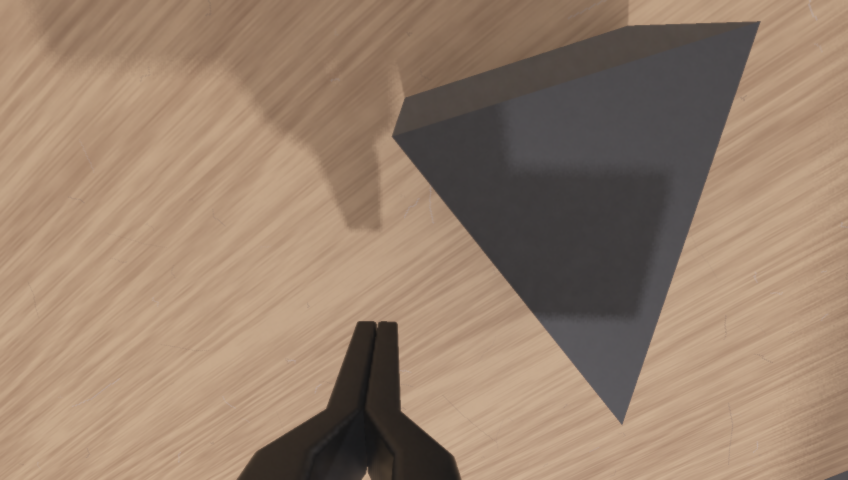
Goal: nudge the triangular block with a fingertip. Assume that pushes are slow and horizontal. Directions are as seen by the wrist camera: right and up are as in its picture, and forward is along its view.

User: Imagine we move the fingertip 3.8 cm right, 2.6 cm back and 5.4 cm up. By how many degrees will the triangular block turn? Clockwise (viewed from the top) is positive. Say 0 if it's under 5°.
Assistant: 46

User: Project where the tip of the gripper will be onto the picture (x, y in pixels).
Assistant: (584, 75)

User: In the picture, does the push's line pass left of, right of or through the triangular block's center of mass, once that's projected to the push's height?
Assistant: Left of it

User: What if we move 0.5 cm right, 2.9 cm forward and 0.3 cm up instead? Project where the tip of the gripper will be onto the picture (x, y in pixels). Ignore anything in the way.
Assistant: (406, 319)

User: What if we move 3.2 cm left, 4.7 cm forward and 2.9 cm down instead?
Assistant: (298, 402)
